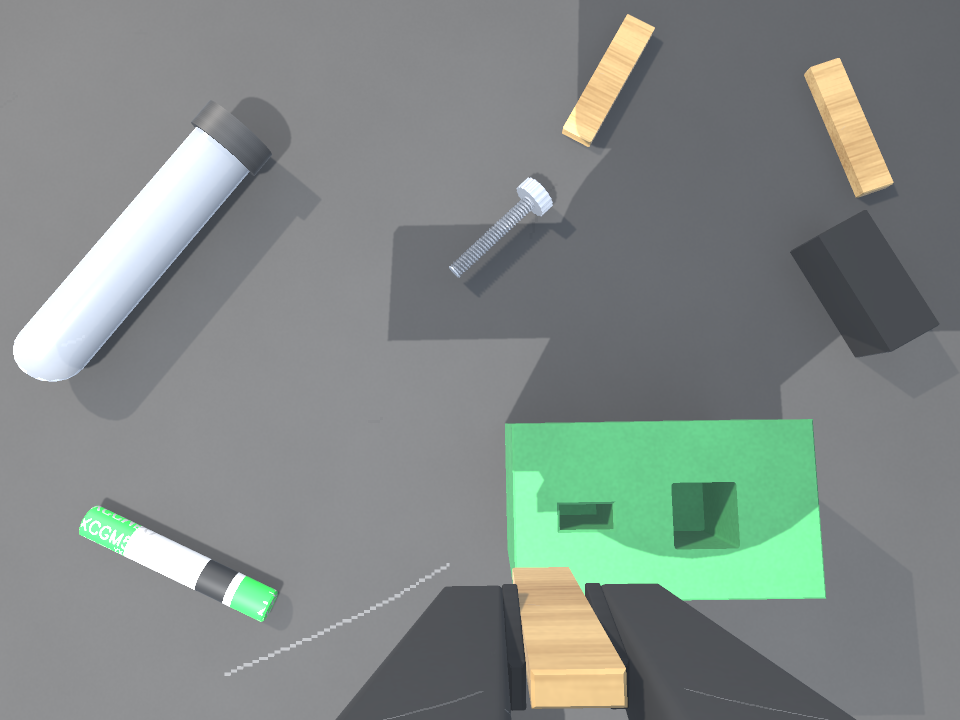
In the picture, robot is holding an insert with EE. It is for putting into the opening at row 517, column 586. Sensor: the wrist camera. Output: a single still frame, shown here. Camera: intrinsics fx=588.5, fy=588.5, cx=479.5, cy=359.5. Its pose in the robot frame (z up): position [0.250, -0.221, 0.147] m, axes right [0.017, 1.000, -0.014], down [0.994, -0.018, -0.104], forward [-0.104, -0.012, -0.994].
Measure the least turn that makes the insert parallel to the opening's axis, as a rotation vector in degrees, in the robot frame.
[0, 0, 0]
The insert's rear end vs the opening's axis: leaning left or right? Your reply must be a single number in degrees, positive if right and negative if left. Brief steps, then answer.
Tip at (540, 578)
30 mm back along its center line: (568, 659)
If it were straight, that would be at (567, 659)
The difference has a component of 0.7 px right
At about 10.27 px/mm, that's 0.7 / 10.27 = 0.1 mm
Its rear end leans asin(0.1 / 30) = 0° that way
Final answer: 0
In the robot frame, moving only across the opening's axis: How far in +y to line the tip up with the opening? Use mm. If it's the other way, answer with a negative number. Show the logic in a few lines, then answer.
Move right ≈ 9.6 mm, along [0.02, 1.00, 0.00]
Move down in the image ≈ -6.3 mm, along [1.00, -0.02, 0.00]
y: 9.6 × 1.0 + -6.3 × -0.02 = 9.7 mm
Final answer: 9.7
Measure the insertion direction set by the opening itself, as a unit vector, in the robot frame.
[0.00, 0.00, -1.00]
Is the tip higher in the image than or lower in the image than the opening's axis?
Lower
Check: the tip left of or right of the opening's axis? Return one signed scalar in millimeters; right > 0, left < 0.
-9.6
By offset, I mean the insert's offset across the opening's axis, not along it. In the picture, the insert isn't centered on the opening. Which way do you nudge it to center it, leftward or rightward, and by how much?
Rightward, 9.6 mm
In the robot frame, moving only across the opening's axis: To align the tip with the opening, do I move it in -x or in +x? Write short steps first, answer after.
Move right ≈ 9.6 mm, along [0.02, 1.00, 0.00]
Move down in the image ≈ -6.3 mm, along [1.00, -0.02, 0.00]
x: 9.6 × 0.02 + -6.3 × 1.0 = -6.1 mm
Final answer: -x
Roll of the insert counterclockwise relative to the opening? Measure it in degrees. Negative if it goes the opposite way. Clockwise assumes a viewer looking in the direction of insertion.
0
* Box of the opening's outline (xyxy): [559, 504, 614, 530]
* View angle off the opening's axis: 13 degrees
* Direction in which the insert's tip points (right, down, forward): [0.01, 0.10, 0.99]
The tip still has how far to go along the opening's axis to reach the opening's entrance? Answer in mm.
Can't tell exactly when looking along the axis: probably 8 to 20 mm. A side view would settle it.
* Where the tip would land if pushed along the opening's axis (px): (532, 553)
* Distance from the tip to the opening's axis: 11.5 mm
